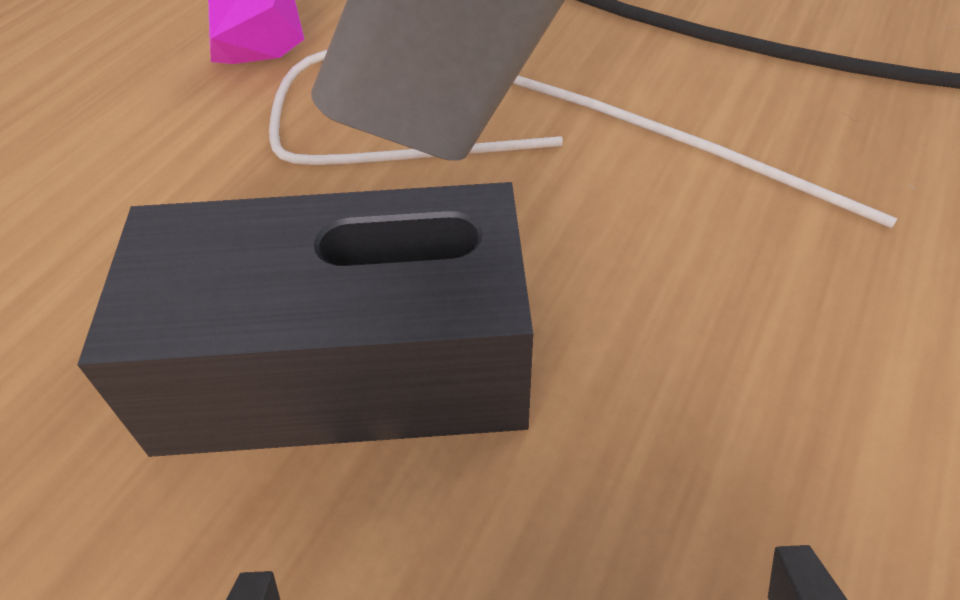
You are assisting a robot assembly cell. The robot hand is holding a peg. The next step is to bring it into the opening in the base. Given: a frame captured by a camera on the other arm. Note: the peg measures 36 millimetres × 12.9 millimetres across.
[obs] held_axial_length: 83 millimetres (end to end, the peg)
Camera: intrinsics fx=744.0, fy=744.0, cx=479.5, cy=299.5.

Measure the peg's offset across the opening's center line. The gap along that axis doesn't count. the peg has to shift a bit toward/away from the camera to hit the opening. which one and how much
toward, 11.5 mm
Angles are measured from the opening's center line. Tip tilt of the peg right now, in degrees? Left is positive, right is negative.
+28°
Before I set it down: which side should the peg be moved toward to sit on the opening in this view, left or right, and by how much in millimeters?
Left, 2.2 millimeters
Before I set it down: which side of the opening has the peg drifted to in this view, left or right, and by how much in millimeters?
Right, 2.2 millimeters
